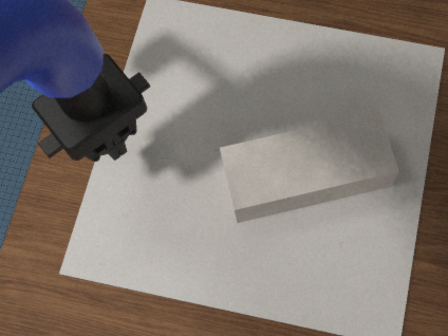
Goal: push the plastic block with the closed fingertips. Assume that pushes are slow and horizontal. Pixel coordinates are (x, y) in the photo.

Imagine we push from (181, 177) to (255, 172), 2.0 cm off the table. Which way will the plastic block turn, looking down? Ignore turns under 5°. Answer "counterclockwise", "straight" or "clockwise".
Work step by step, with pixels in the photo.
In the photo, it goes mostly right.
The center of mass is at (307, 167).
The push's line passes through the center of mass.
Pushing right, through the center of mass, slides it with almost no turn.
Answer: straight
